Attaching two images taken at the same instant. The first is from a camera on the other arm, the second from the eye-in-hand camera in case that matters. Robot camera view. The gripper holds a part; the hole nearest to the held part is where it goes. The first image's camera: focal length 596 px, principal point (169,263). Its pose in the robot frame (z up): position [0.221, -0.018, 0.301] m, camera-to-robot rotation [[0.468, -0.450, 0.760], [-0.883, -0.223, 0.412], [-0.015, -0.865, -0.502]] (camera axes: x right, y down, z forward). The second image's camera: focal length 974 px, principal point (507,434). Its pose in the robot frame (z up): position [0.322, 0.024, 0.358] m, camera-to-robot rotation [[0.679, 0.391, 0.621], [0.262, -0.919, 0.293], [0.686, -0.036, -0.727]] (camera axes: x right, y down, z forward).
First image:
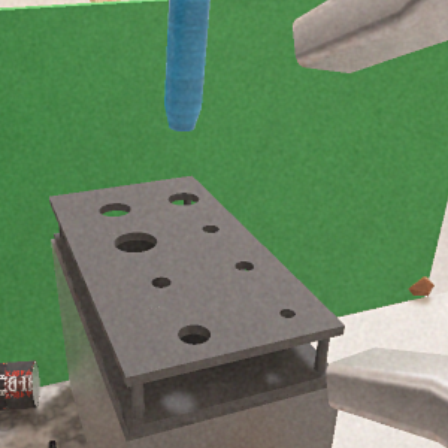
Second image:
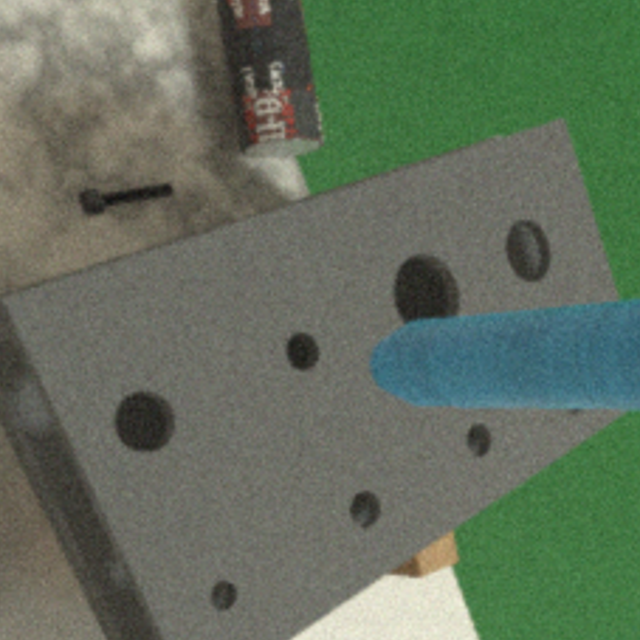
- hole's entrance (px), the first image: (194,334)
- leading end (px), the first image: (181,126)
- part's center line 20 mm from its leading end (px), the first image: (185,67)
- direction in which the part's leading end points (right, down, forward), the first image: [-0.05, 0.83, 0.55]
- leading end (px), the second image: (394,364)
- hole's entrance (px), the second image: (145,421)
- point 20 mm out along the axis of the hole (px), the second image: (186,417)
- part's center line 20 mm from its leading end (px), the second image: (475,361)
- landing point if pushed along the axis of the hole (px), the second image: (155,399)
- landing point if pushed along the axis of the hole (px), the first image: (182,330)
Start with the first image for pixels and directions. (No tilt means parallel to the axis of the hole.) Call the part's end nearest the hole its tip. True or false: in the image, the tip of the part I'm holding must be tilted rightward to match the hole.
True
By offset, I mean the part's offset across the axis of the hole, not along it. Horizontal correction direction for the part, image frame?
right
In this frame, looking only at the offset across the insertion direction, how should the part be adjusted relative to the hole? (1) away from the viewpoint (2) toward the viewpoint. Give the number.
2
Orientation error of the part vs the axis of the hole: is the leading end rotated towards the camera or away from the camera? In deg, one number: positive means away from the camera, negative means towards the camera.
3
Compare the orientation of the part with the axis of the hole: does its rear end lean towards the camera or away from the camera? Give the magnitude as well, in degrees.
3° towards
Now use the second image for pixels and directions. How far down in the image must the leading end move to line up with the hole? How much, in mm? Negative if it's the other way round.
4.5
